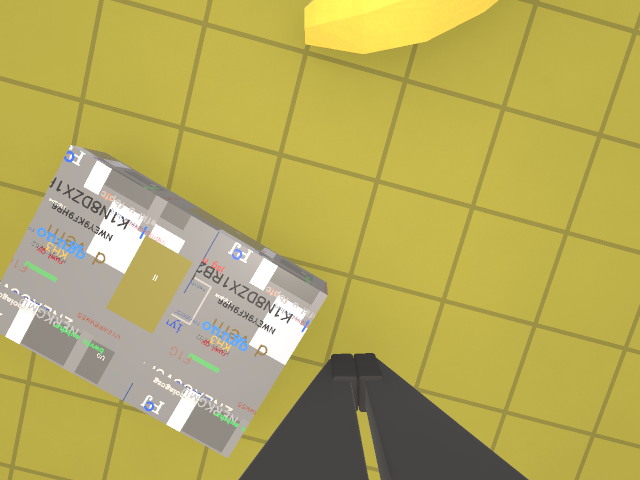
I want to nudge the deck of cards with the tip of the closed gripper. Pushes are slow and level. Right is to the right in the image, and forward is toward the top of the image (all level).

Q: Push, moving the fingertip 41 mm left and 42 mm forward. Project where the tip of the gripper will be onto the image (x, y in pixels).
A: (228, 244)

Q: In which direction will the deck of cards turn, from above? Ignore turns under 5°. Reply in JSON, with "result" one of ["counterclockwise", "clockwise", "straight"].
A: {"result": "counterclockwise"}
